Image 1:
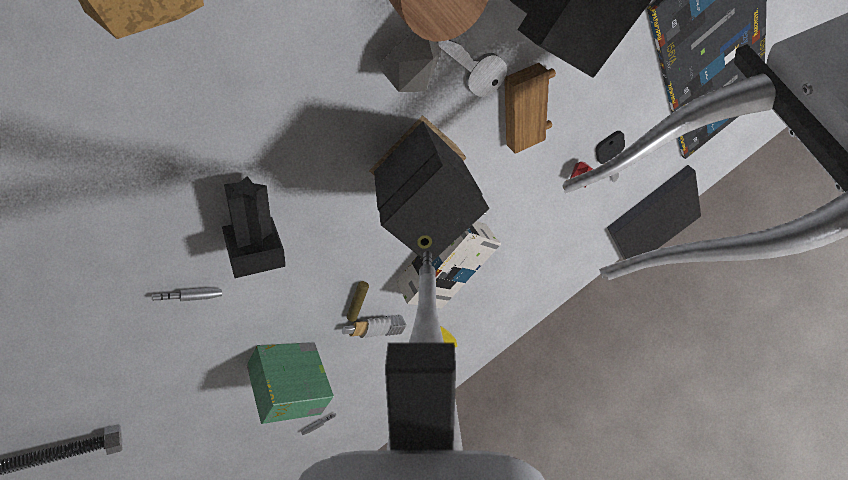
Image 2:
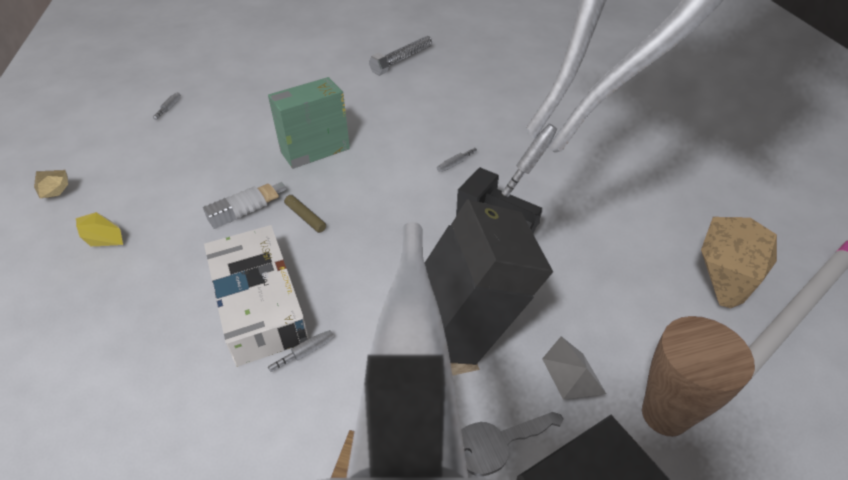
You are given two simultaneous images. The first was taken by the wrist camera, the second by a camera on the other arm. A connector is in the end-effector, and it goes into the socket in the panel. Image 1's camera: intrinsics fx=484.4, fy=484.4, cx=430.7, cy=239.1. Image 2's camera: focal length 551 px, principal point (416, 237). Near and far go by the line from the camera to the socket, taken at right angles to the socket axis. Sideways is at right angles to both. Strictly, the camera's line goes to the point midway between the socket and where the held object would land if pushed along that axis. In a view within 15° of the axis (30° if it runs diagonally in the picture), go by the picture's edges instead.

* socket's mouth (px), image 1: (424, 241)
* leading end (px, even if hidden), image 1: (427, 253)
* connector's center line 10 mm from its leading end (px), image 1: (427, 266)
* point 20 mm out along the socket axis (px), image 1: (430, 264)
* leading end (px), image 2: (504, 194)
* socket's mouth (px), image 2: (491, 213)
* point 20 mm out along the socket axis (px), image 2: (515, 179)
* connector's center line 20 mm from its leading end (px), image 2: (530, 157)
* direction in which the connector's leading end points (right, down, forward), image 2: [-0.48, 0.75, 0.46]
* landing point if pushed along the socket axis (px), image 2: (491, 213)
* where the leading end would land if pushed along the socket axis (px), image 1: (424, 241)
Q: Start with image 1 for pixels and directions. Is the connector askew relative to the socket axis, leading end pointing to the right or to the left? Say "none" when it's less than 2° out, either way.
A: right
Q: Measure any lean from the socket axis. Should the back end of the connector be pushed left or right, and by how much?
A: Right, 7°
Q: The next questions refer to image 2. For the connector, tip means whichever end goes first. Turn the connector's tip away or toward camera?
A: away
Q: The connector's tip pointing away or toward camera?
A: toward
